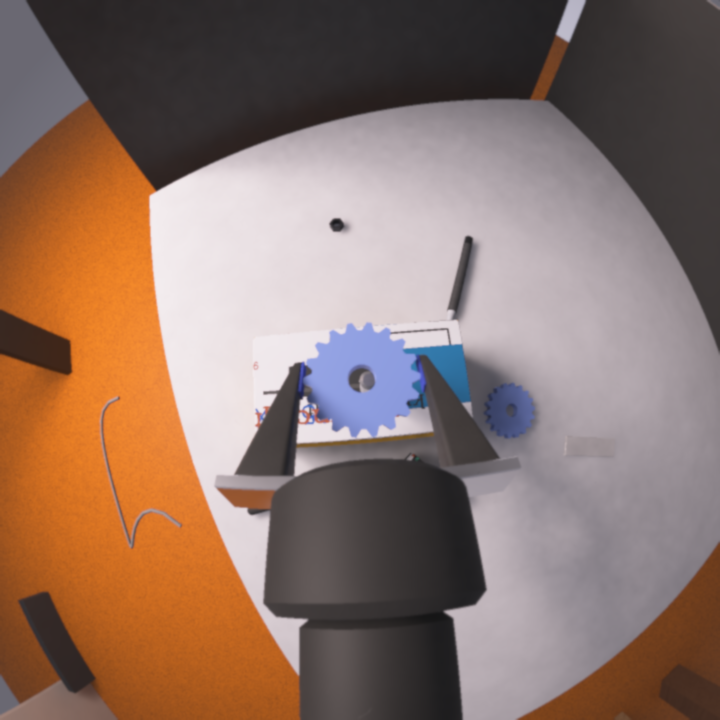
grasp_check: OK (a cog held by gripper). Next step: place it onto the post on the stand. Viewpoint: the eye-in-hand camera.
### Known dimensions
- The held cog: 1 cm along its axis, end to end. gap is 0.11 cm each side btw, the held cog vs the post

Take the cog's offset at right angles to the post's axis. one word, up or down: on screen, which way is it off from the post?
down
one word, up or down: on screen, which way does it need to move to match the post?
up
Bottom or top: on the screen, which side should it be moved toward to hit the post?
top
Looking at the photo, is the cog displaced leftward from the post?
Yes
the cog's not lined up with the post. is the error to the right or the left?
to the left
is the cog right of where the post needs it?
no
